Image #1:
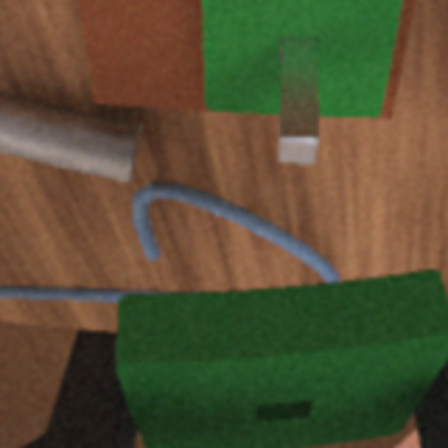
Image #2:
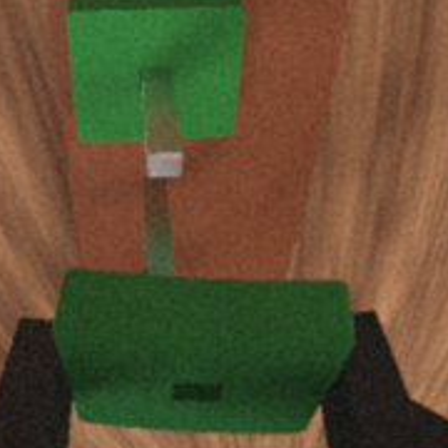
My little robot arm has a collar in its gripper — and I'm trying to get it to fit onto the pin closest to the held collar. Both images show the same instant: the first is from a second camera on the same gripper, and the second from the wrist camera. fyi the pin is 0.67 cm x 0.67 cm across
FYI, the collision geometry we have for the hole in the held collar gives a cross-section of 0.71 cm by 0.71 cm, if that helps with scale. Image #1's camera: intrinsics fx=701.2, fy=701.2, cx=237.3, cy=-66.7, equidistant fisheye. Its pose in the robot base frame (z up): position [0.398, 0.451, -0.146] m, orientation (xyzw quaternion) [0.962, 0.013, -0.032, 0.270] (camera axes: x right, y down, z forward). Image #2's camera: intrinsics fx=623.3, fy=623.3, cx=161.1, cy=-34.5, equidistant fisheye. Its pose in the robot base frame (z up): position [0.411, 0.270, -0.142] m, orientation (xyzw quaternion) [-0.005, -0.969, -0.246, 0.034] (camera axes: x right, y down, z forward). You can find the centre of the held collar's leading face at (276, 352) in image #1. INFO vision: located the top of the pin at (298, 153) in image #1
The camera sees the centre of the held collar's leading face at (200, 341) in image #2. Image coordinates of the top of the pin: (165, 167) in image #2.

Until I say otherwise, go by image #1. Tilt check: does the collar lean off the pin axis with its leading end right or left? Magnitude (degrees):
Left, 9°
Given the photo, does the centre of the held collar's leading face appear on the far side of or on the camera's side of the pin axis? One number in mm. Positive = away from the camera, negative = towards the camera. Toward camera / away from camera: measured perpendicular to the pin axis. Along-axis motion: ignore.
-1
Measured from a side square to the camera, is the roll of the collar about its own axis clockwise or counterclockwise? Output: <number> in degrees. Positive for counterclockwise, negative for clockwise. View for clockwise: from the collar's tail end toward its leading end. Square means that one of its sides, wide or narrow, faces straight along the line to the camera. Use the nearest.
-6
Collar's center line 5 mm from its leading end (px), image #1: (280, 384)
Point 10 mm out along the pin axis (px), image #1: (297, 199)
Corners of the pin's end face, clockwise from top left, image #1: (283, 142), (314, 143), (312, 163), (282, 162)
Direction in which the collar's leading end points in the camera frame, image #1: [-0.08, -0.52, 0.85]
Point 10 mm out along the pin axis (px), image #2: (169, 206)
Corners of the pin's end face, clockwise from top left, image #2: (151, 159), (179, 157), (178, 176), (151, 177)
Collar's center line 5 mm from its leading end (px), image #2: (198, 369)
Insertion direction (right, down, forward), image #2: [-0.07, -0.48, 0.88]
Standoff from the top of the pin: 38 mm
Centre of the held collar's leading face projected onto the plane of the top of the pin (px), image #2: (178, 169)
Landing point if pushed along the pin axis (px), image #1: (283, 150)
